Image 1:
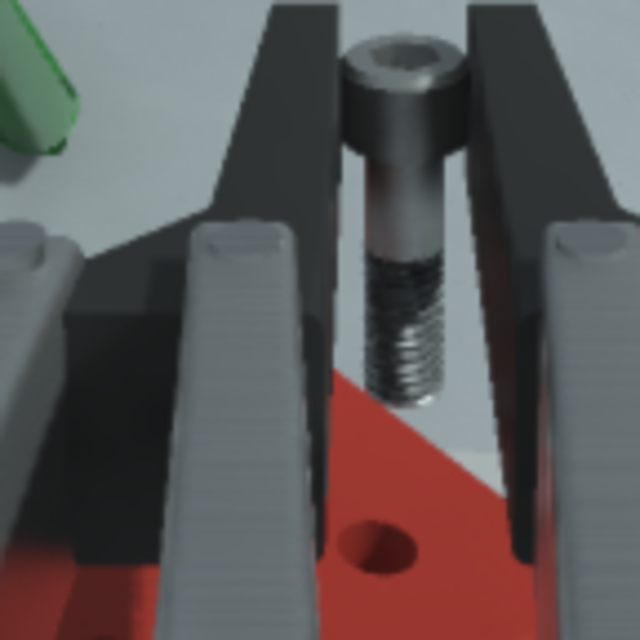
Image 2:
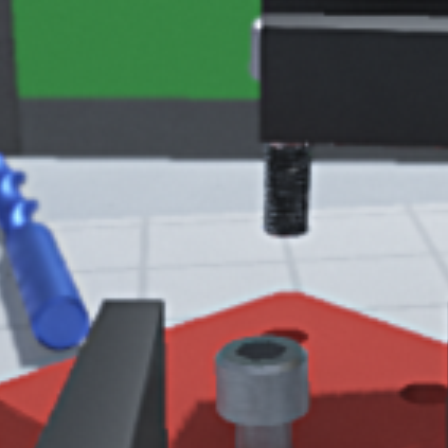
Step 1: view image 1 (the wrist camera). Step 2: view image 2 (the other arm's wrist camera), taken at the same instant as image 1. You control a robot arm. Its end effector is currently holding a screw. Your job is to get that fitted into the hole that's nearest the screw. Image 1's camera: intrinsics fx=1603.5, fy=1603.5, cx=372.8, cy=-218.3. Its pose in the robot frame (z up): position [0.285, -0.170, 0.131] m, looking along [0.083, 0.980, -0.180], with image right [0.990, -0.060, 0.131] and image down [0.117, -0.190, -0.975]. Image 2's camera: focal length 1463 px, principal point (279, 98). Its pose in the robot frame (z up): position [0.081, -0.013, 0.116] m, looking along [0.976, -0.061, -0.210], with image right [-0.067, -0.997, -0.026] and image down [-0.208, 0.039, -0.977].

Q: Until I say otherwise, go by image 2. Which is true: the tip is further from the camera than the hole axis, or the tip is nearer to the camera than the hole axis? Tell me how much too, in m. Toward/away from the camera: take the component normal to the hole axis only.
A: 0.0001 m further
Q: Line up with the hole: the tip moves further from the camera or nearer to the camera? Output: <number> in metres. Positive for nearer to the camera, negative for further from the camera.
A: 0.0001
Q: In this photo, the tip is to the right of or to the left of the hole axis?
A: right
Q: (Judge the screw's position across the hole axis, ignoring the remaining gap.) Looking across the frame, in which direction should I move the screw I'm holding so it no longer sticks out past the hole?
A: To the left.
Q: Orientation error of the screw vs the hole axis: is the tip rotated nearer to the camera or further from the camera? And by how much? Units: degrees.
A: 8 degrees further
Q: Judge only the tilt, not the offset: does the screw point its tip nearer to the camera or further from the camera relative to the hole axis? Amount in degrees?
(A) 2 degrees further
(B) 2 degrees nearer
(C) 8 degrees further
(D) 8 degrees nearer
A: C
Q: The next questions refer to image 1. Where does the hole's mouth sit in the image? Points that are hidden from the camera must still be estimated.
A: (377, 547)
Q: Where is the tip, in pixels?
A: (403, 386)
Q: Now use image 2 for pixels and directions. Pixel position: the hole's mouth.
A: (283, 337)
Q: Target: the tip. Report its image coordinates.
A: (286, 229)
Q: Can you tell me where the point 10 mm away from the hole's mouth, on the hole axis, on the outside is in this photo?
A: (281, 279)
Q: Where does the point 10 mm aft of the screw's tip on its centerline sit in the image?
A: (287, 172)
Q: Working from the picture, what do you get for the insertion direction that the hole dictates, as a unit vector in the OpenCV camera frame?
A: [0.03, 0.98, 0.21]
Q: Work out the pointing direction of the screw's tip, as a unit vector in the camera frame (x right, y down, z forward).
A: [-0.02, 0.94, 0.34]
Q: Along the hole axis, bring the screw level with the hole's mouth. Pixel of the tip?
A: (289, 336)
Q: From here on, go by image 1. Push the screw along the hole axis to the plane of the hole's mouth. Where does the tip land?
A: (378, 553)
